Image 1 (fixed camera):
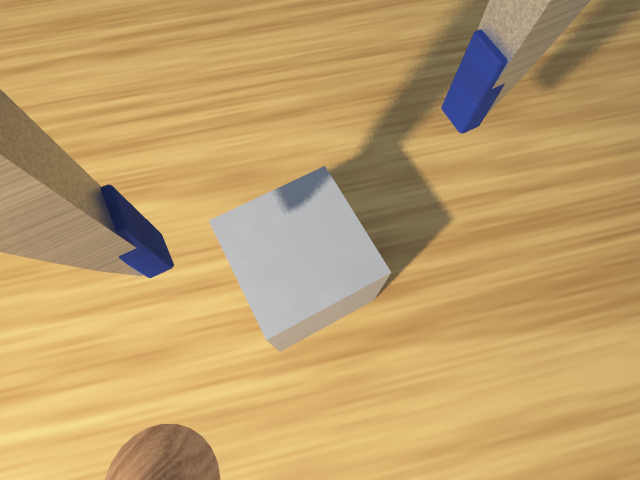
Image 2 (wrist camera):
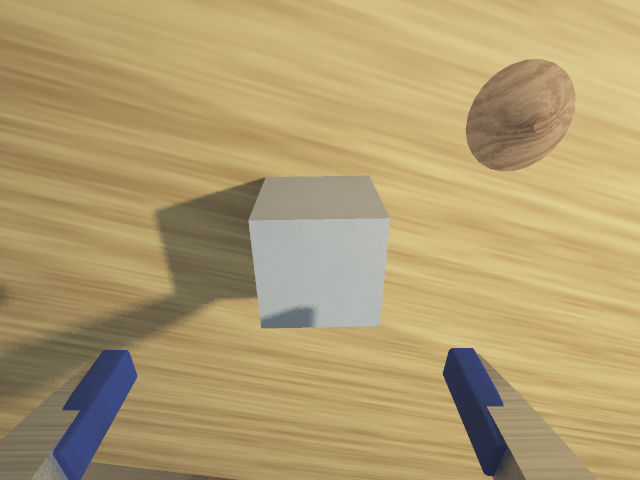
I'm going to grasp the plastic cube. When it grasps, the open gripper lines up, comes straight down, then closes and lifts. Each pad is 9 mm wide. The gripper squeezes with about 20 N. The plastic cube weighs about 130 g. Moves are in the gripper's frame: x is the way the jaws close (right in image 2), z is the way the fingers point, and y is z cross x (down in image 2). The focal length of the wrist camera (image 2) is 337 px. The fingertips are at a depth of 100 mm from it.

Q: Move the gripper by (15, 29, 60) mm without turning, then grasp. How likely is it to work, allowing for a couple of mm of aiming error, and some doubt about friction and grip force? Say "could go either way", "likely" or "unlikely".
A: could go either way

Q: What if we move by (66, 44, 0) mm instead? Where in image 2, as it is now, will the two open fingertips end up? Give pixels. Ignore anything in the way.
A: (349, 449) and (600, 446)

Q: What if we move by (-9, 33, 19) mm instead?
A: (154, 385) and (390, 383)
